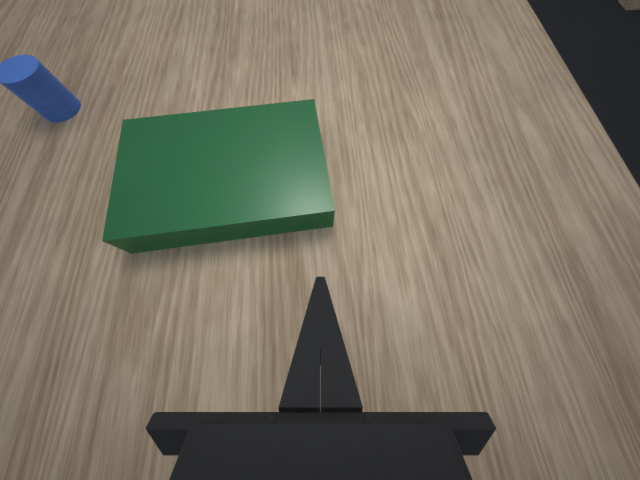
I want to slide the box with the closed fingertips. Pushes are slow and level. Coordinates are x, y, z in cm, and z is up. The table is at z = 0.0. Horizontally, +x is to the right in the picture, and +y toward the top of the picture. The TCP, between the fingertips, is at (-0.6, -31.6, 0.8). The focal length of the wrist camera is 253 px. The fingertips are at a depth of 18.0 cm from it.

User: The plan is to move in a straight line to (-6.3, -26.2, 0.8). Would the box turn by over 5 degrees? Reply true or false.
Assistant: false
